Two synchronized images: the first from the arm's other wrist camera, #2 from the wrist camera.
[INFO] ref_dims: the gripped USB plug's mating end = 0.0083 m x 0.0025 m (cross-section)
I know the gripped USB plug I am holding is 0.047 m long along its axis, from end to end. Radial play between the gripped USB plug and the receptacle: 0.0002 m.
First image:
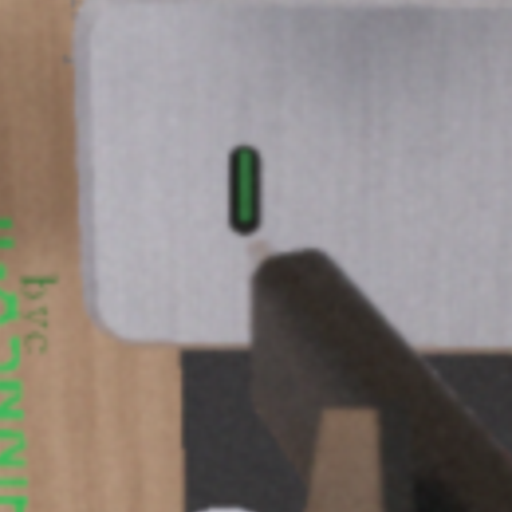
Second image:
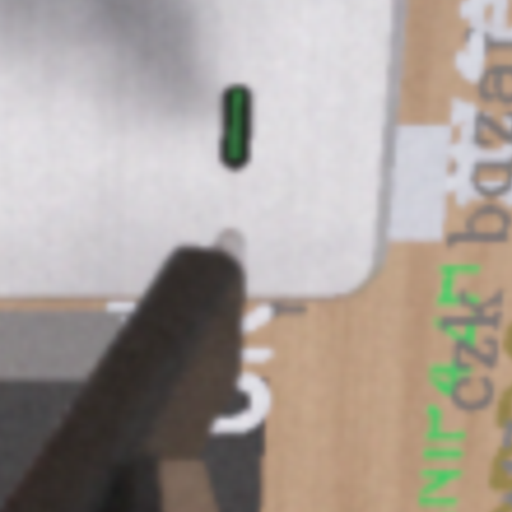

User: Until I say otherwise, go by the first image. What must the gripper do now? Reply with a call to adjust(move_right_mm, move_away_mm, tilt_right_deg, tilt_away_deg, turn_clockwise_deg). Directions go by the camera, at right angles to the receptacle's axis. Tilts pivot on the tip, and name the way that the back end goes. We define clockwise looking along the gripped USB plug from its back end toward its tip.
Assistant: adjust(-1.9, 2.8, -21, 4, 0)

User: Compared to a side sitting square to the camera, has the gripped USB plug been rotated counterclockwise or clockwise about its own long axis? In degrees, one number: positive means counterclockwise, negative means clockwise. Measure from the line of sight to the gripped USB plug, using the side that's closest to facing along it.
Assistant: -33
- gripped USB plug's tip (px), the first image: (259, 288)
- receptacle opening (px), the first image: (244, 190)
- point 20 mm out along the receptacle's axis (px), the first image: (232, 303)
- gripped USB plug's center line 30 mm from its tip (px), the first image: (424, 501)
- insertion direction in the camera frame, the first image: [0.03, -0.31, 0.95]
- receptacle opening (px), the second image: (236, 127)
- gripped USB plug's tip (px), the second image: (232, 271)
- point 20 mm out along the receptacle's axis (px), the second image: (256, 229)
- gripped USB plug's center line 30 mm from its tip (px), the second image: (106, 480)
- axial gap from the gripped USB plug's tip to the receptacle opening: 22 mm
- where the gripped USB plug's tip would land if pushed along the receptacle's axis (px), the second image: (212, 154)
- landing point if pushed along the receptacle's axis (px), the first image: (268, 163)

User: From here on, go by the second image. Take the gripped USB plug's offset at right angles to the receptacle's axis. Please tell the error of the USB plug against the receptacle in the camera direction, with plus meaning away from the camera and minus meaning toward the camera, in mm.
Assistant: +2 mm

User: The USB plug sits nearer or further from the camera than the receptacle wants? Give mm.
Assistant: Further, 2 mm.
